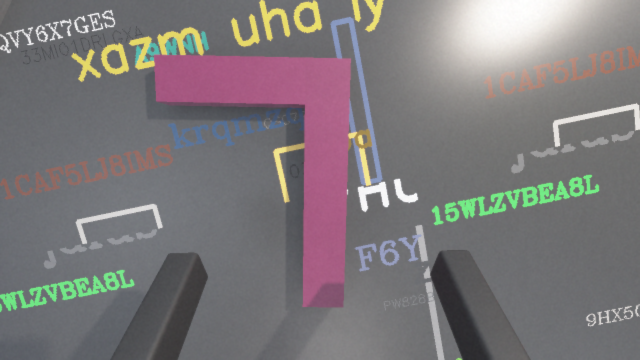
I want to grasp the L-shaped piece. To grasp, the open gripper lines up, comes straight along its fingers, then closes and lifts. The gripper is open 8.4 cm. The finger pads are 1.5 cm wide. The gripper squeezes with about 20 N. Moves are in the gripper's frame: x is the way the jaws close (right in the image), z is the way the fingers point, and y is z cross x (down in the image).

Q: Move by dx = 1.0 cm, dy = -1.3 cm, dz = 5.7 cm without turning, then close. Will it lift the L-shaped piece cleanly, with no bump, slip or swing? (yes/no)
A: yes

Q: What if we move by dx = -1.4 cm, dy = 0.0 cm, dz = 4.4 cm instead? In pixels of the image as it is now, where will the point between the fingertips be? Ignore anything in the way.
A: (291, 189)

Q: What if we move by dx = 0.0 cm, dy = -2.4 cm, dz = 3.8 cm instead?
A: (318, 154)

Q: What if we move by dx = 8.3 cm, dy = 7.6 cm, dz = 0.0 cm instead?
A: (473, 349)

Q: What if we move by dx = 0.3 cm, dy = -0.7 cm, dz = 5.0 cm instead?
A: (325, 171)

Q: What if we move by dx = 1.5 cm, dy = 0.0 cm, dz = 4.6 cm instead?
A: (347, 186)

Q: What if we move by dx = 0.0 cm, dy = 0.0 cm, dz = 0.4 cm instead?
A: (319, 255)

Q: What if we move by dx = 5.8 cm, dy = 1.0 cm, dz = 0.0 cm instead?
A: (466, 278)
